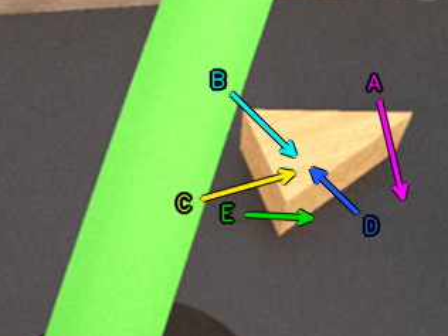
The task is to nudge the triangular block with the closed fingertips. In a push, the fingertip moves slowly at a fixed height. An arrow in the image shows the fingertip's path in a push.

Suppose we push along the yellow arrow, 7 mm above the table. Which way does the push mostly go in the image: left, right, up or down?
right

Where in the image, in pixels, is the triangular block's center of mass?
[310, 158]

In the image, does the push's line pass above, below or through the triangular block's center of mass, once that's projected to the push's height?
Through it

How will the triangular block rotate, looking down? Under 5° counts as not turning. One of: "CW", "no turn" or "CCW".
no turn
